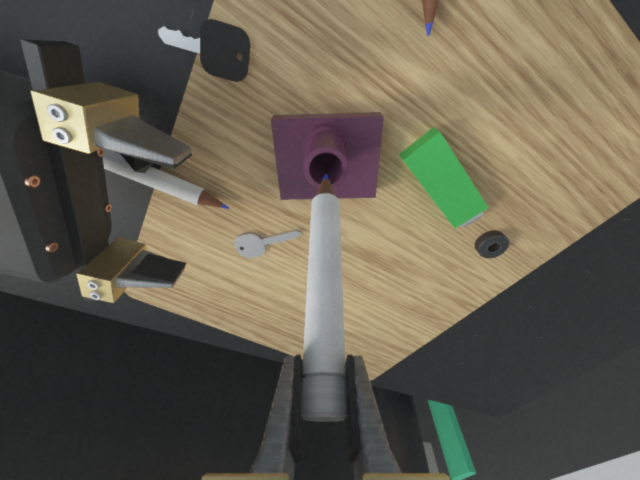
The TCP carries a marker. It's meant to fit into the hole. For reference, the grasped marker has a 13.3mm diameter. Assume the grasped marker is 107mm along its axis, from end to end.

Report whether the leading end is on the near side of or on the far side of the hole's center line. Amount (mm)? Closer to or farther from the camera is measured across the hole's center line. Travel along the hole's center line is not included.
Far side, 3.0 mm
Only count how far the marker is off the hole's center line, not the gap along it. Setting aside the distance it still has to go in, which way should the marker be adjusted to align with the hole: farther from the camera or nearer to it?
Nearer
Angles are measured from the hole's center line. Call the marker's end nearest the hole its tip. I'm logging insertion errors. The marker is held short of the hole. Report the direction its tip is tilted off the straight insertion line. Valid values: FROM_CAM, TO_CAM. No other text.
TO_CAM
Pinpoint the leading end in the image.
(326, 175)
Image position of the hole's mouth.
(326, 169)
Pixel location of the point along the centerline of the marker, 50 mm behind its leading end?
(325, 252)
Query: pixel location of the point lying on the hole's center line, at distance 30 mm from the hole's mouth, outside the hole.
(326, 195)
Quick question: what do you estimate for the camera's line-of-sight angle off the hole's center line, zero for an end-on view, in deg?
21°
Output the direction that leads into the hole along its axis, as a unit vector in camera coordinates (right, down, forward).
[0.01, -0.58, 0.81]
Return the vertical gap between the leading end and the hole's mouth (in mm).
0.3 mm
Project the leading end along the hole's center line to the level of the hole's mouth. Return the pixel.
(325, 174)
